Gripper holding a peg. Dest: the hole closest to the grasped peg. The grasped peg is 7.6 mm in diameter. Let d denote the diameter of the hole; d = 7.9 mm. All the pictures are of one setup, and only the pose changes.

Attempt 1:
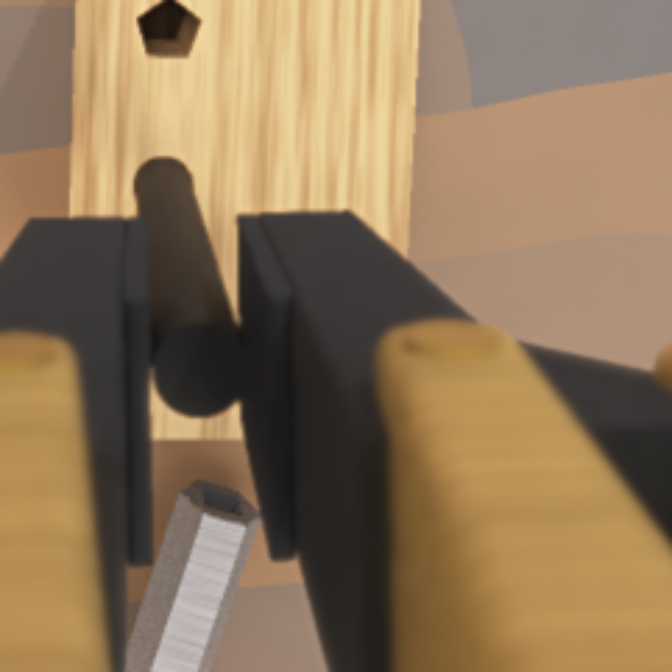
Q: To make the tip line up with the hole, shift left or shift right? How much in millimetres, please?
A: 0.0 mm
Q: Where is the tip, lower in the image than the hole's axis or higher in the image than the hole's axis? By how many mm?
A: 0.1 mm higher
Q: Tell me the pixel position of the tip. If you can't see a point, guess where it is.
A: [163, 186]
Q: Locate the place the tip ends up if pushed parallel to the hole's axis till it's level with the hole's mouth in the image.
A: [163, 185]

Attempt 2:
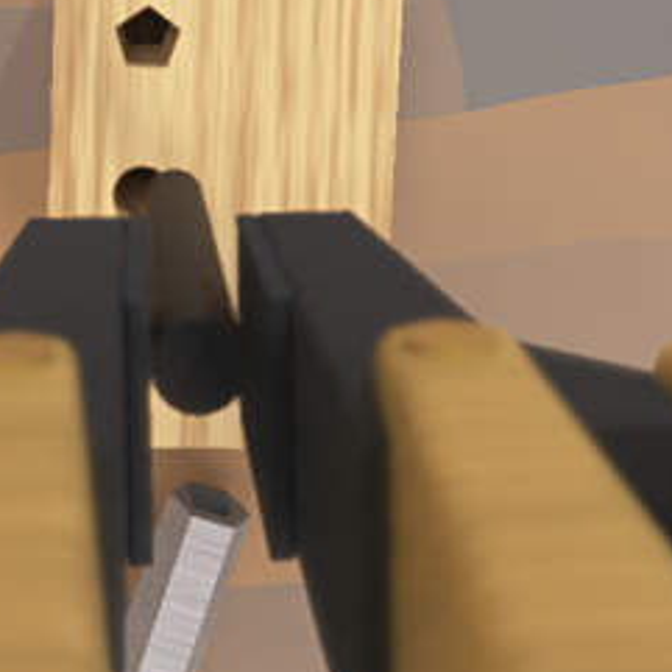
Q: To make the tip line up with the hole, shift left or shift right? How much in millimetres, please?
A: 4.3 mm left
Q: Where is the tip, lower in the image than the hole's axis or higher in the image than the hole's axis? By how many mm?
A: 0.1 mm lower
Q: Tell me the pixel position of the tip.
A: [174, 196]
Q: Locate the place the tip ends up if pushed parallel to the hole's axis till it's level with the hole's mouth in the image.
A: [174, 196]

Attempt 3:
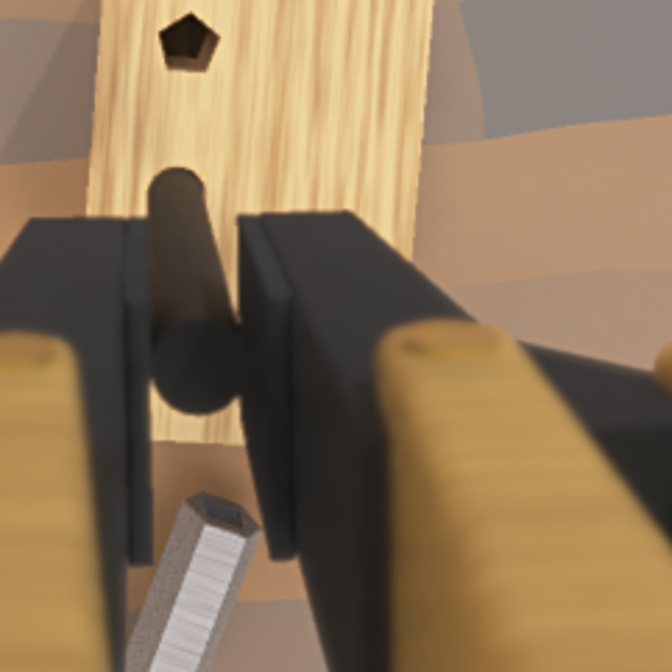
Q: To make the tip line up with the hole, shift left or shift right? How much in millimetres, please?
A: 0.5 mm right
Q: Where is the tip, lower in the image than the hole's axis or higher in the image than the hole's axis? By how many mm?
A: 1.2 mm higher
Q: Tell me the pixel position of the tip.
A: [174, 196]
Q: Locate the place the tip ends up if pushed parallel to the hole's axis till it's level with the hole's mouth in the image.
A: [173, 186]
